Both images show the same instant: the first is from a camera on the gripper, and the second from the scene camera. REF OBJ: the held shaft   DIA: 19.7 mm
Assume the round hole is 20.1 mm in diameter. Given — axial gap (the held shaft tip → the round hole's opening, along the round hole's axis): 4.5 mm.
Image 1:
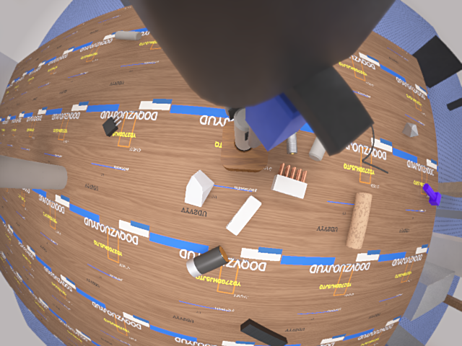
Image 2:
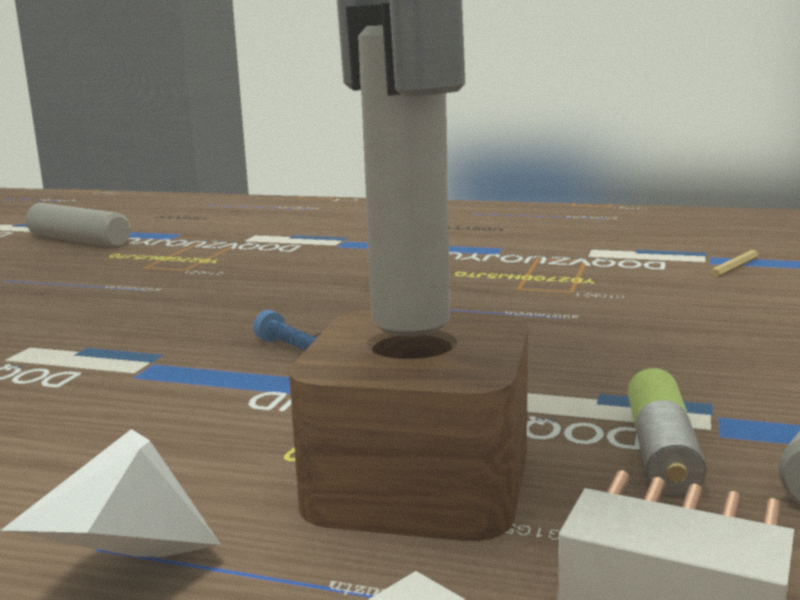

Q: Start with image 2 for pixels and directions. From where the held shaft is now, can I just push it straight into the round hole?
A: Yes. It's lined up and straight, so slide it straight in.
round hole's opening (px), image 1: (244, 142)
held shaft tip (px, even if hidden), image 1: (244, 141)
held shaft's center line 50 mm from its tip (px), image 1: (245, 127)
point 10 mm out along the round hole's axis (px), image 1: (244, 140)
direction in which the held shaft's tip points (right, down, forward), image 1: [0.04, 0.07, 1.00]
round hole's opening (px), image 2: (411, 342)
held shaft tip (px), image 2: (410, 325)
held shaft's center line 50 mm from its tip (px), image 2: (404, 122)
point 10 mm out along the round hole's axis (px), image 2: (410, 304)
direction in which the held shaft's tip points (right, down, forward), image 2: [0.03, 0.95, 0.29]
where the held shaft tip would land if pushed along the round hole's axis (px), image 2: (411, 342)
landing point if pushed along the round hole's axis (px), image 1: (243, 142)
